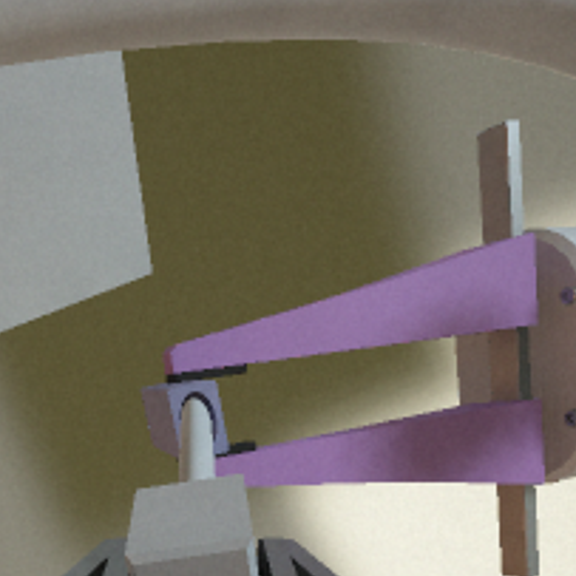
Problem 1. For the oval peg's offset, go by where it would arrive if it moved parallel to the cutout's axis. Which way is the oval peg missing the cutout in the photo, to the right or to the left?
It's missing it to the left.
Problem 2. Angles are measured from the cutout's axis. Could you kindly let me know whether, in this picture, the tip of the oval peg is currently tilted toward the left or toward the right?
The tip is tilted toward the right.
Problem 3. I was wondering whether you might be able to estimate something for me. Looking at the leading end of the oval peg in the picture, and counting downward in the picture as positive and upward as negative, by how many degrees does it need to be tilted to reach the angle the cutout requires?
+13°
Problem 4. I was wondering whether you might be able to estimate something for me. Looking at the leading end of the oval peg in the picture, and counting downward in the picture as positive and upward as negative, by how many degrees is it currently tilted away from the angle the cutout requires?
-13°
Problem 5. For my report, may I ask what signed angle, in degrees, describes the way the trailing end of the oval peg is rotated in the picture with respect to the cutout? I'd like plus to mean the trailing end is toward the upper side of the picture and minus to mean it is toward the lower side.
-13°
